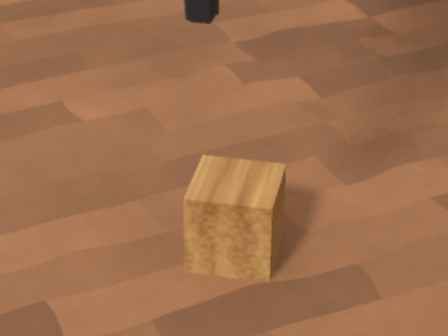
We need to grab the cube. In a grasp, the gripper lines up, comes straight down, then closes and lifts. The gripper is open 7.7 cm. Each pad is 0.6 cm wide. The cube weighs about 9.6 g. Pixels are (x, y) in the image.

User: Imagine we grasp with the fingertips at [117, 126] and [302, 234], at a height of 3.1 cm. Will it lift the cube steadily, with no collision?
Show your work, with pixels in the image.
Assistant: Way in: clear.
Between the pads: nothing. They close 0.6 cm short of it.
Answer: No
